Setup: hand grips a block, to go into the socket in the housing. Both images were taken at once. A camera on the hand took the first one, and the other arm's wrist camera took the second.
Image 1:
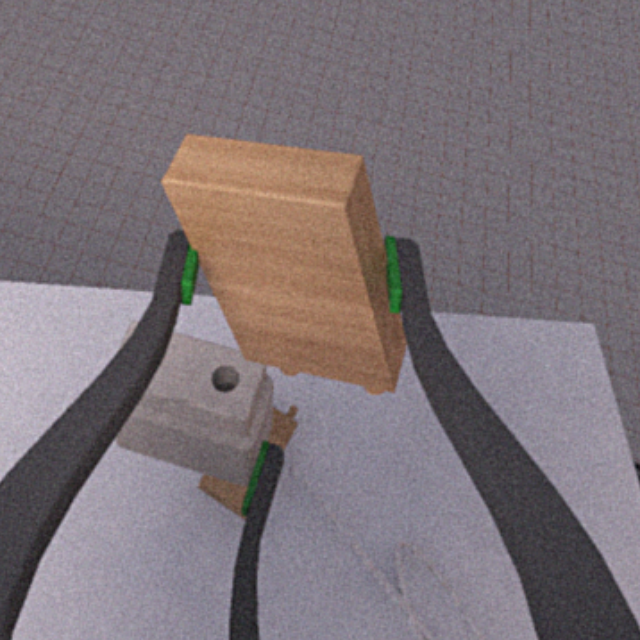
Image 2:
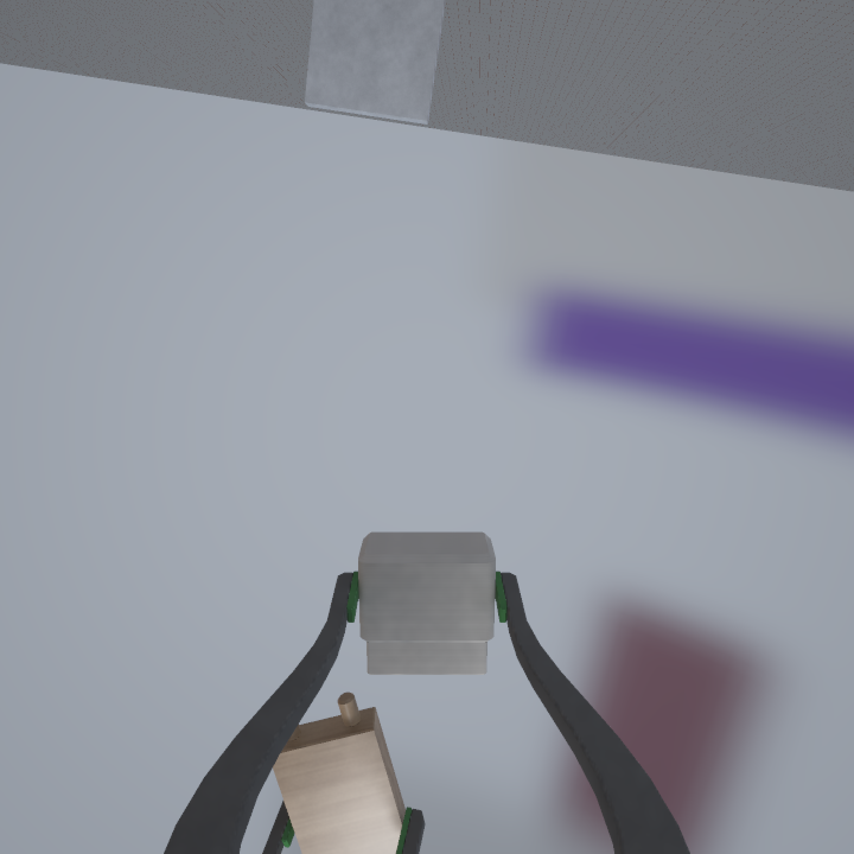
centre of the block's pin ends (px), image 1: (333, 375)
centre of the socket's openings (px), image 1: (186, 367)
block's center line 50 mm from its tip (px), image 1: (273, 206)
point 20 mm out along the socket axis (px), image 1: (180, 317)
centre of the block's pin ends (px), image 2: (314, 703)
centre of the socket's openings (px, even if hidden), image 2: (427, 659)
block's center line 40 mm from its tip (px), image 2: (354, 829)
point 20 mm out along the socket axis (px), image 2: (427, 727)
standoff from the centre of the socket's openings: 13.2 mm
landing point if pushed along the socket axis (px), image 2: (312, 658)
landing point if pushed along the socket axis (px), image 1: (329, 406)

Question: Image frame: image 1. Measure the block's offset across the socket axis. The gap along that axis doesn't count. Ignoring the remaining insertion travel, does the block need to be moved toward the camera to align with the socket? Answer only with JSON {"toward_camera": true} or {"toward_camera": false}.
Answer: {"toward_camera": false}

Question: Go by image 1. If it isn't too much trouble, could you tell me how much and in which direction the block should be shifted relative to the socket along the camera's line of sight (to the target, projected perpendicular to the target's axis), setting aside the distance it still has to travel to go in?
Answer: 8.7 mm away from the camera

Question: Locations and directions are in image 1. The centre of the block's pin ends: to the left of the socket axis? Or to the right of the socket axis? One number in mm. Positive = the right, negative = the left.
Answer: 27.8

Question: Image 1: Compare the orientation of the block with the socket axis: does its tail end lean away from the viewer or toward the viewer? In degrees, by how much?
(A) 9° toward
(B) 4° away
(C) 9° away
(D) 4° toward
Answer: B

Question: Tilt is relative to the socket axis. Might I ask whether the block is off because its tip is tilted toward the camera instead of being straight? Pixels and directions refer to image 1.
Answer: Yes

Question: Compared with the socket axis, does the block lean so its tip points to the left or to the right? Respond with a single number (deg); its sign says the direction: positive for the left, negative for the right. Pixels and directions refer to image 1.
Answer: -13

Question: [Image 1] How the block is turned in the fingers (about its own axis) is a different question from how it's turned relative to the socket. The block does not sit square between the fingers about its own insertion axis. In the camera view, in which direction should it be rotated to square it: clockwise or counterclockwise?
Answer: Counterclockwise

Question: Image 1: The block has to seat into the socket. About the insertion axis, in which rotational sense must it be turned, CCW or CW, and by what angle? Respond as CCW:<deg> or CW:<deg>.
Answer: CCW:3

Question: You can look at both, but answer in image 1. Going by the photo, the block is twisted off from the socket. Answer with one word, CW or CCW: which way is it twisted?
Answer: CW
